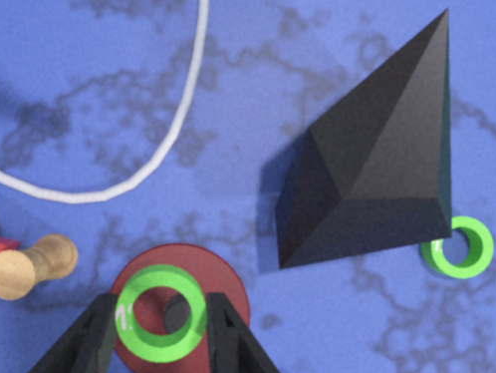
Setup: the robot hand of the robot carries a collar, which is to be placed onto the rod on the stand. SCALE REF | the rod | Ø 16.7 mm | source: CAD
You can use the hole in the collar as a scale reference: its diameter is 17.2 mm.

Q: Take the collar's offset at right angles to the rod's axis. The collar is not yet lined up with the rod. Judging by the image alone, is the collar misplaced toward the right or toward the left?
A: Toward the left
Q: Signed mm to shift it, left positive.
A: -6.2 mm
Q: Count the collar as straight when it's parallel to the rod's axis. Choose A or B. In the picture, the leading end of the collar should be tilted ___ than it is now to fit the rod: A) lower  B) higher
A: A
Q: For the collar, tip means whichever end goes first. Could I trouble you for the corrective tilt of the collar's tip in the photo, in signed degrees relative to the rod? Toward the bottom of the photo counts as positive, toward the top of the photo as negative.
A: +4°
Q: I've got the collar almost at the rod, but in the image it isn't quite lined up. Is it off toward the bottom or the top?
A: top
